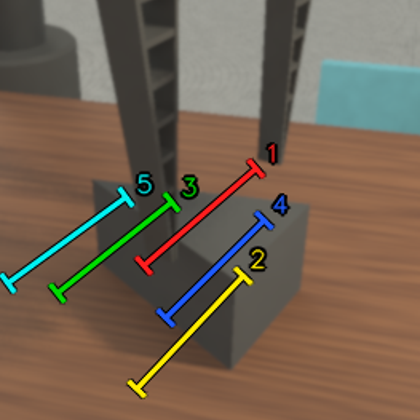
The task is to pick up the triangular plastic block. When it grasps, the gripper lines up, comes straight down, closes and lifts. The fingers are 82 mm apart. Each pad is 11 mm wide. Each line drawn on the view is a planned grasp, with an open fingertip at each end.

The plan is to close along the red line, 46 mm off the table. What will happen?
The fingers miss it, and close on air.
